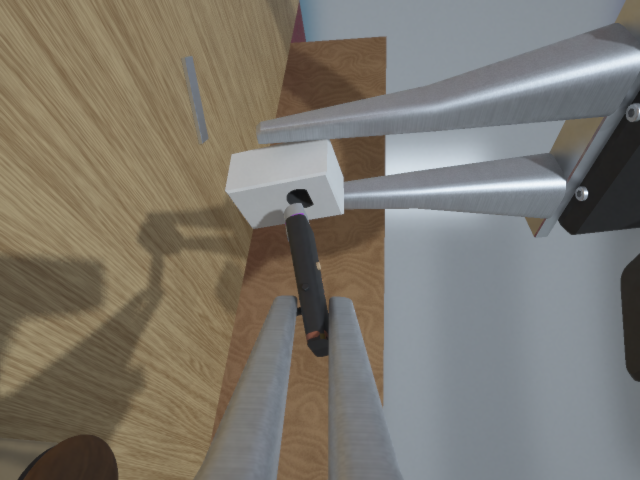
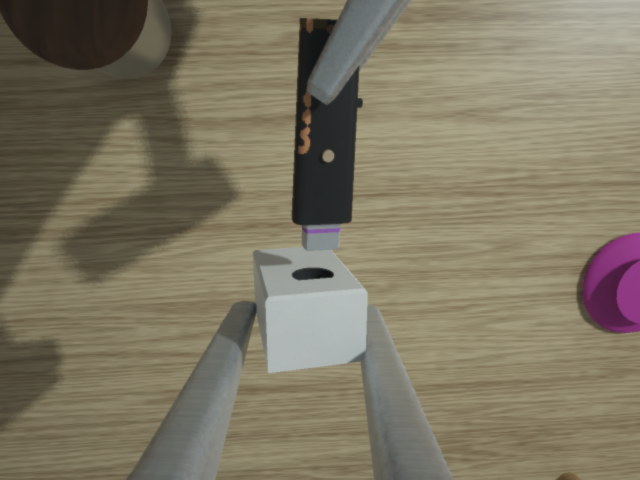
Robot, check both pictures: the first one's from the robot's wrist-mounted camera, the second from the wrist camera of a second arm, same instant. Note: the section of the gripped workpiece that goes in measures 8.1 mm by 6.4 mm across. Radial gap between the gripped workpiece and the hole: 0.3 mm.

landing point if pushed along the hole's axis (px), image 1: (298, 195)
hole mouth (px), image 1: (301, 198)
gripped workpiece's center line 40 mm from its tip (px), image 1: (319, 336)
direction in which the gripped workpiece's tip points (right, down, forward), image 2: [-0.04, 0.89, 0.46]
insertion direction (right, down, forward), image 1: [0.02, -0.83, 0.55]
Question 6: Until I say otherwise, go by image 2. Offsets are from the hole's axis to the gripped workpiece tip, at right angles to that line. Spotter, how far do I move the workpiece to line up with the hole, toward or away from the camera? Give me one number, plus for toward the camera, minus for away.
+0.8 mm
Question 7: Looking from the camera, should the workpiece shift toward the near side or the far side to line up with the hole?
Near side
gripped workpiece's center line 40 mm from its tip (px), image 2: (329, 39)
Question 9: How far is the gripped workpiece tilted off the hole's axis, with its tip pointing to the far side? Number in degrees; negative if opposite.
11
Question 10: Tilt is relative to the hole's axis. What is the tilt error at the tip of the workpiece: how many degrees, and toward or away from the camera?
11° away from the camera
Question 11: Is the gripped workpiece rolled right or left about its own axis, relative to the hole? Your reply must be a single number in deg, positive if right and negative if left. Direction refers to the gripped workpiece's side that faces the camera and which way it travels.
-2
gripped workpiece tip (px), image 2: (320, 245)
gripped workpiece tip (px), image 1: (297, 211)
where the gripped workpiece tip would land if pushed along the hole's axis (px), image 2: (320, 273)
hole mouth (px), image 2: (312, 274)
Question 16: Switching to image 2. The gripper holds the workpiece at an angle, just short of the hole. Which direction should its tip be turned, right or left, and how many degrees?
Right, 2 degrees
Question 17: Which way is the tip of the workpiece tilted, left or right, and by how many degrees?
Left, 2 degrees
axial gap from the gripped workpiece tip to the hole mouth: 6.3 mm
